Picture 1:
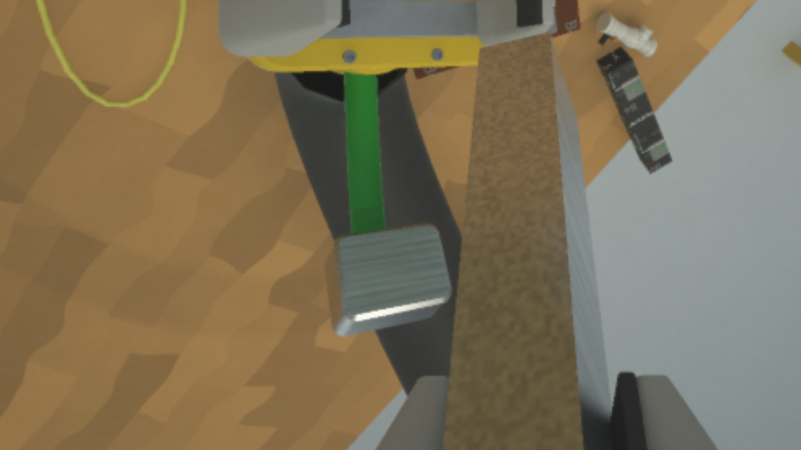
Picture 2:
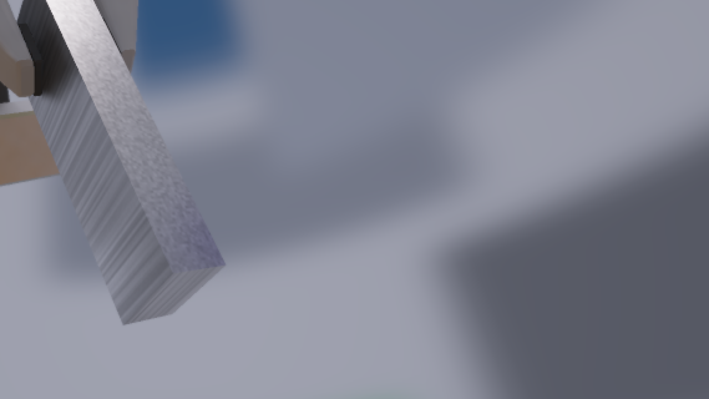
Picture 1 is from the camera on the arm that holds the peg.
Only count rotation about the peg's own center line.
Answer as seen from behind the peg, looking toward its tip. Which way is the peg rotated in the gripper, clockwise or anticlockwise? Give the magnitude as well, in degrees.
16° anticlockwise
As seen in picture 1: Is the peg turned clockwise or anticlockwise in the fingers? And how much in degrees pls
16° anticlockwise
